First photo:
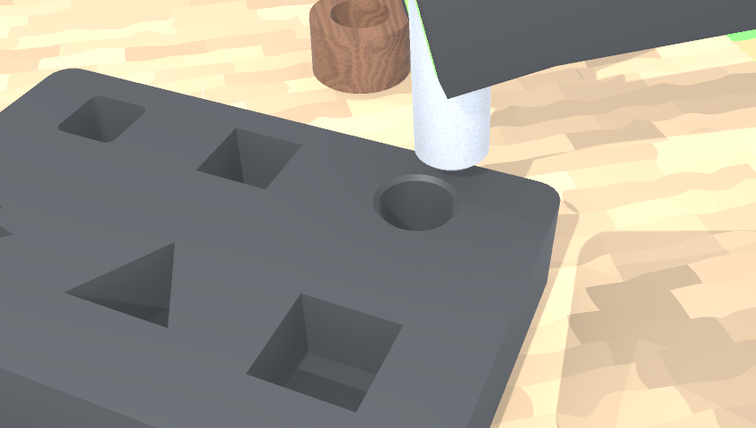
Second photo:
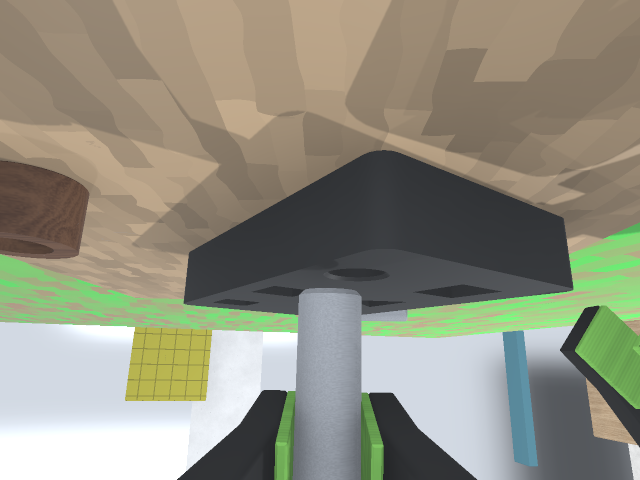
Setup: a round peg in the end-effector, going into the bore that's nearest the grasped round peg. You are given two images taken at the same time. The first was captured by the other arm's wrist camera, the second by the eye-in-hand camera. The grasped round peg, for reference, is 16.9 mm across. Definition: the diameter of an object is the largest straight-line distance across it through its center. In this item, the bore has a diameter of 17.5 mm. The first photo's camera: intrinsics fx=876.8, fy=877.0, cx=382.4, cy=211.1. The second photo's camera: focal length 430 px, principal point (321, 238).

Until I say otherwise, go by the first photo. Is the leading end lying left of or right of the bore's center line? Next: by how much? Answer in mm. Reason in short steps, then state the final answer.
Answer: Leading end at (451, 151), bore at (416, 201)
Gap along the axis ≈ 6.4 mm
Pushed straight in, it lands at (450, 173)
Its miss has a component of 32.5 px right
Scale that way ≈ 4.41 px/mm
Offset = 32.5 / 4.41 = 7.4 mm
So: 7.4 mm right
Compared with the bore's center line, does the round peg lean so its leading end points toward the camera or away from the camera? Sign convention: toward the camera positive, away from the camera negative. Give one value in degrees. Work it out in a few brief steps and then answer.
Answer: If it were straight, the round peg would be seen about 53° from end-on
It's seen about 53° from end-on
Its back end leans 53 - 53 = 0°
So: 0
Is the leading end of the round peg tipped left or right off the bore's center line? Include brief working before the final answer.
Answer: Leading end at (451, 151)
10 mm back along its center line: (451, 115)
If it were straight, that would be at (453, 114)
The difference has a component of 2.3 px left
At about 4.57 px/mm, that's 2.3 / 4.57 = 0.5 mm
Its back end leans asin(0.5 / 10) = 3° that way, so its leading end points right
So: right
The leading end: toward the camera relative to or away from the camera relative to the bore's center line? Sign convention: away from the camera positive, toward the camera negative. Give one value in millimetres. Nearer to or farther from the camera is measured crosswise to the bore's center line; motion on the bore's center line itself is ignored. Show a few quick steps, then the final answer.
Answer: The first photo: leading end at (451, 151), bore at (416, 201)
The second photo: leading end at (330, 290), bore at (356, 275)
Let g be the gap along the axis, d the offset away from the first photo's camera, and s the offset to the right in the first photo
s ≈ 7.4 mm
In the first photo it looks 11.5 mm out along the axis: 0.77 g + 0.64 d - 0.02 s = 11.5
In the second photo it looks -7.1 mm across the axis (right is positive): -0.93 d + 0.36 s = -7.1
Solving: g = 6.4 mm, d = 10.5 mm
So: 10.5
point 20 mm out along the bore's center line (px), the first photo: (418, 127)
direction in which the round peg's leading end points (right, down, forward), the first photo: [0.06, 0.75, 0.66]
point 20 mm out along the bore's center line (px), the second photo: (356, 344)
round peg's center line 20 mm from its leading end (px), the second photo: (328, 367)
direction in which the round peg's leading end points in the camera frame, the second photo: [0.02, -0.97, 0.22]
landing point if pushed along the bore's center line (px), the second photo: (330, 267)
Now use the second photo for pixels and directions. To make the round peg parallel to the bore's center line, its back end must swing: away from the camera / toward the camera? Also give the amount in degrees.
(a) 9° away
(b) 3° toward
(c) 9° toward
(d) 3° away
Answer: b
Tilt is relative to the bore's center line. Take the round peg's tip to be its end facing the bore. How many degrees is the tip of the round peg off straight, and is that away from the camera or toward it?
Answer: 3°, toward the camera
